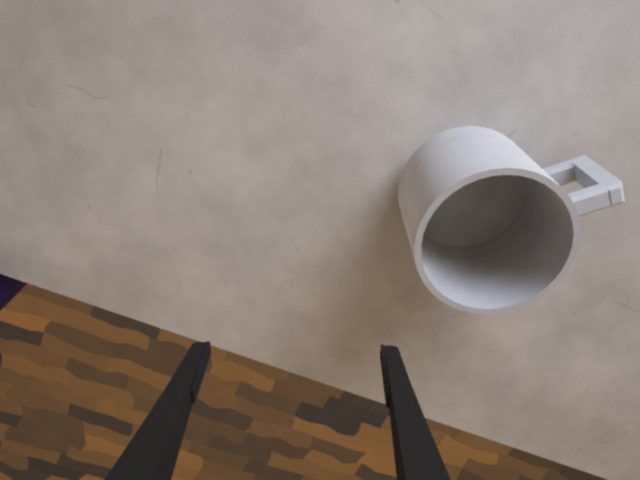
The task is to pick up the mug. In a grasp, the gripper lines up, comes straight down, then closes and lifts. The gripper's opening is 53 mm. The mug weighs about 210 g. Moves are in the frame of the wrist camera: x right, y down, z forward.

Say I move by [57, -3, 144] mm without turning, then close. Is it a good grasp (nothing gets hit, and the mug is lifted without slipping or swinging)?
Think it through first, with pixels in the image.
Open fingertips: [359, 291] and [451, 293]
Their height above the table: 58 mm
Way in: a finger hits the mug at [467, 311].
Answer: No.
